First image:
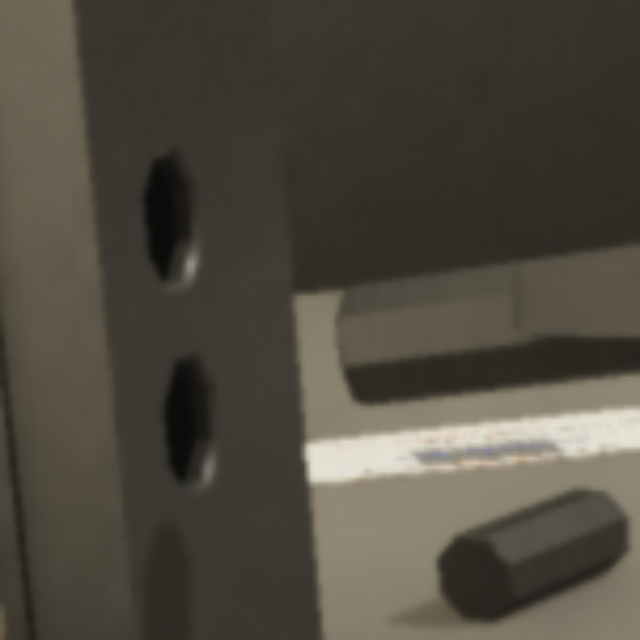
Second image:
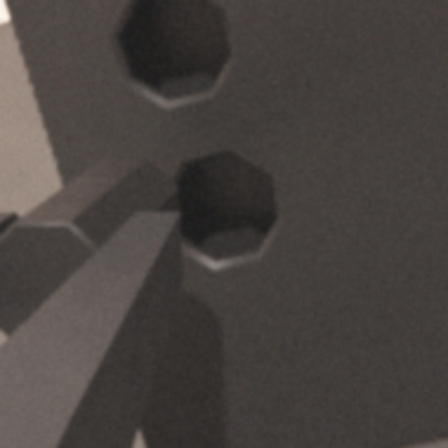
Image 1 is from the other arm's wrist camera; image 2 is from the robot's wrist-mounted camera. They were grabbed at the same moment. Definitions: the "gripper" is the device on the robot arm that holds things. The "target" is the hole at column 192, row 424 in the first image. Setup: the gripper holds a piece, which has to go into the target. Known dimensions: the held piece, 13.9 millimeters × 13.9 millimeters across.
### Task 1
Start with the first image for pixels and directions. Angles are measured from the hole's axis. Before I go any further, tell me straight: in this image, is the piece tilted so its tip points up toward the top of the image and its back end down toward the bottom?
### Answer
No

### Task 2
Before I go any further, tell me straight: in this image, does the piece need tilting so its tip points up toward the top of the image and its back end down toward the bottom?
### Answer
Yes

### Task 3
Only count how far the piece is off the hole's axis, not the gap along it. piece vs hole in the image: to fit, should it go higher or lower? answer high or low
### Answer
low

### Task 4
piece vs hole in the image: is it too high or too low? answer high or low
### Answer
high

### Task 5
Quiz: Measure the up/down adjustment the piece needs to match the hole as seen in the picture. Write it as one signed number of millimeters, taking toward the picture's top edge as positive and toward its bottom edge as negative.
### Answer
-8.7 mm

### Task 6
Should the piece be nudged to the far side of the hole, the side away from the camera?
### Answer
Yes
